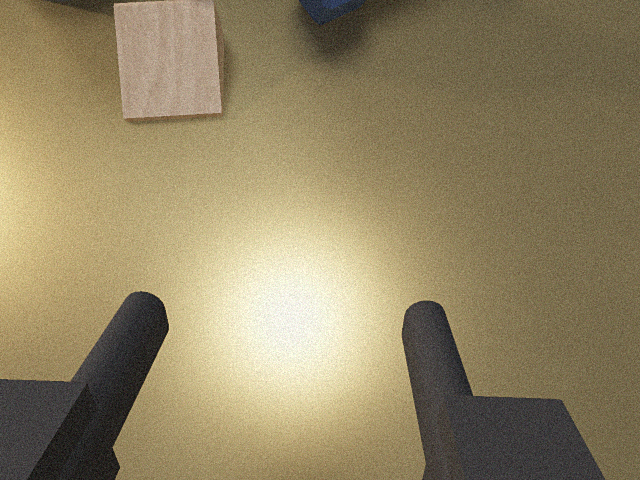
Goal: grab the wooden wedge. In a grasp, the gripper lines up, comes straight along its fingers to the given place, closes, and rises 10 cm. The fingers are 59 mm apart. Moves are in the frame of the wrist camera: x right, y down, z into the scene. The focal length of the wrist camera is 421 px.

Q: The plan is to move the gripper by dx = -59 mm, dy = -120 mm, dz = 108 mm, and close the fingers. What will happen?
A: A finger hits the wooden wedge on the way in.

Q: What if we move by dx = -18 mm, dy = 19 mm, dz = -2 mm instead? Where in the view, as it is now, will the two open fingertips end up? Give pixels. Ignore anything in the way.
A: (94, 389) and (332, 397)
